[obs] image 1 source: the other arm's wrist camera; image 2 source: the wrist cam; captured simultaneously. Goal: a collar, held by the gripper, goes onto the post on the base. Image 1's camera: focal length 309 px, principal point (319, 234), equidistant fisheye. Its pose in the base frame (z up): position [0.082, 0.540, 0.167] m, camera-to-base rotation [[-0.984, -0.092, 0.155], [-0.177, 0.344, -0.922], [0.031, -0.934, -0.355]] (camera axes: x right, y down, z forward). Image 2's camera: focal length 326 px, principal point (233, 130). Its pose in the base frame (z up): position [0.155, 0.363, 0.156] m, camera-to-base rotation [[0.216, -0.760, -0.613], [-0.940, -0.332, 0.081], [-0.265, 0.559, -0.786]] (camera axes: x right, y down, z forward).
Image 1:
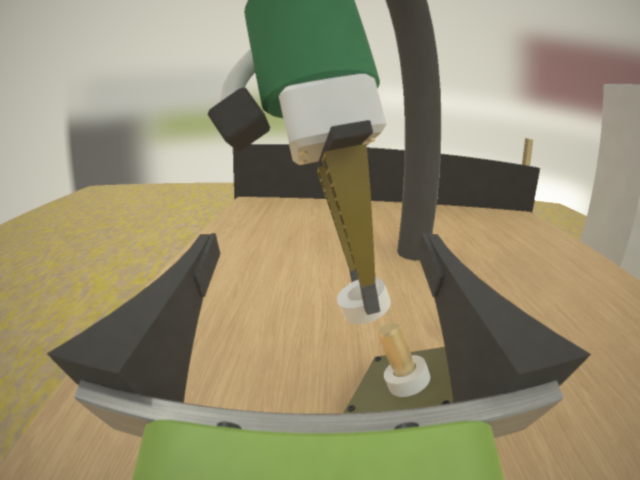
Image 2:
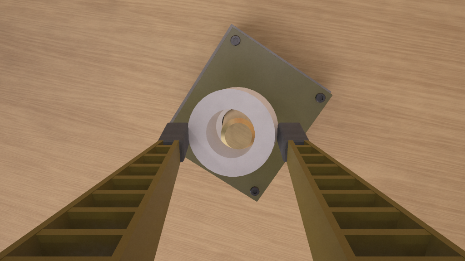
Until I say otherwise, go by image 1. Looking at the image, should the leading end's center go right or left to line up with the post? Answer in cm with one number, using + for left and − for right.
-0.76
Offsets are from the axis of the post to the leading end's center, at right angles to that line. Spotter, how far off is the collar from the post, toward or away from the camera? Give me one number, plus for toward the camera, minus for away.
+1.1 mm
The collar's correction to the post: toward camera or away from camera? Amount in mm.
Away from camera, 1.1 mm.
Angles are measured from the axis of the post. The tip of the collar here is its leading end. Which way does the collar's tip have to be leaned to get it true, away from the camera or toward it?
Toward
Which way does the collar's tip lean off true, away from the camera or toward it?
Away
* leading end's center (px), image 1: (367, 308)
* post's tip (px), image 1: (387, 327)
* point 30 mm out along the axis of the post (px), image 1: (372, 289)
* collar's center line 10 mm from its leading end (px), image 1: (362, 296)
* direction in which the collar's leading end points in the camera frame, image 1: [0.38, 0.87, 0.32]
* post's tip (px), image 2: (238, 136)
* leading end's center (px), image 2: (237, 127)
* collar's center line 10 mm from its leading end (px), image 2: (232, 132)
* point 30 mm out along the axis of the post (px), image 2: (239, 152)
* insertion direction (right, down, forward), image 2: [0.00, -0.18, 0.98]
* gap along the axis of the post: 1.99 cm
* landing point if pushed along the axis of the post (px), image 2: (237, 119)
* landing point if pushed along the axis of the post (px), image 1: (377, 333)
